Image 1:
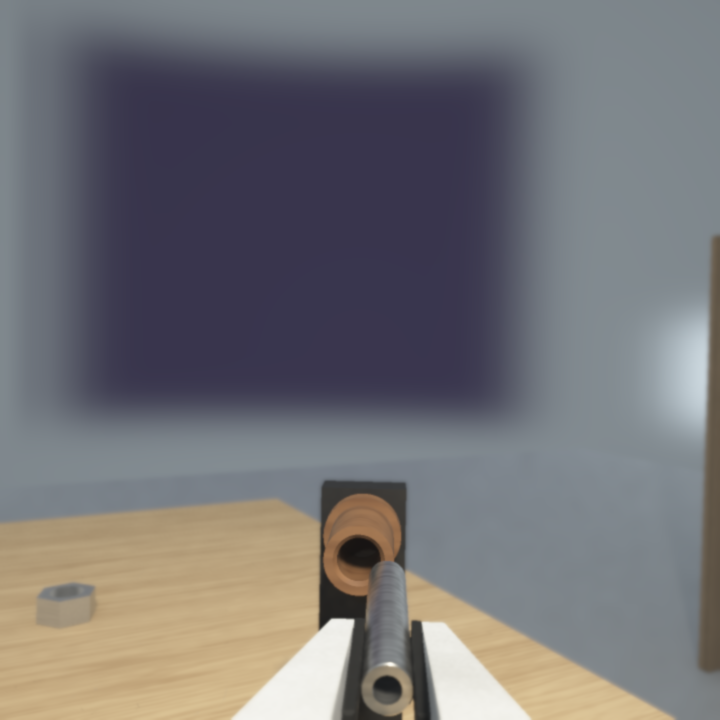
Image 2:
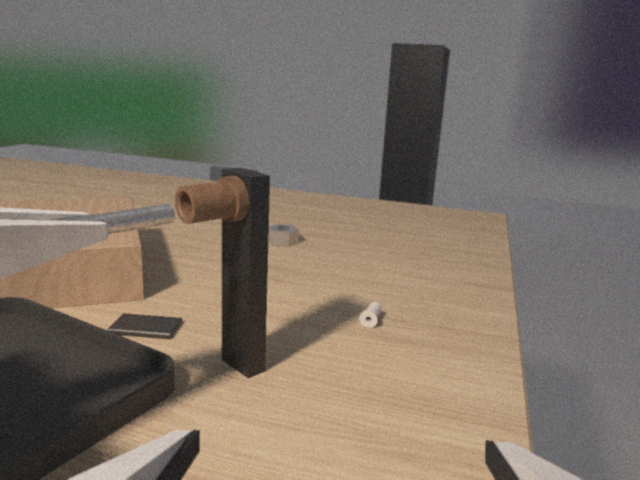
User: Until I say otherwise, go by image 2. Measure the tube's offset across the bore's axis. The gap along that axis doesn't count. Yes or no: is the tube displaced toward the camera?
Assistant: Yes
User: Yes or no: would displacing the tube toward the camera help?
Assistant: No
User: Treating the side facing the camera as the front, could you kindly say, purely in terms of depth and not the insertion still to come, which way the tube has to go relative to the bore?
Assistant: Toward the back
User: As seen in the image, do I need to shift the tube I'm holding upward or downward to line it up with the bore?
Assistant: upward
